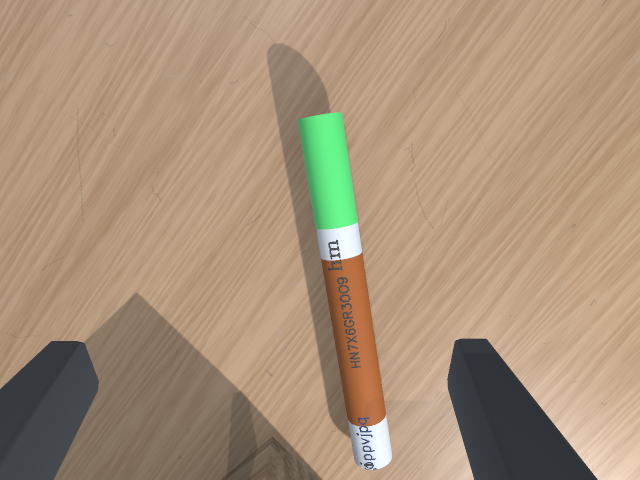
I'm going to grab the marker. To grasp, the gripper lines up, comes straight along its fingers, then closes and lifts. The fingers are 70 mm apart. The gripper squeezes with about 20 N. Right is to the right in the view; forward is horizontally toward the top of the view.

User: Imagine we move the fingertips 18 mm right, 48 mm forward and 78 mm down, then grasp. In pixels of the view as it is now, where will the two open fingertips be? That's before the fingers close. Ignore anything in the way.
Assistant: [242, 129] and [446, 127]

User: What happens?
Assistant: It slips out as the fingers close.
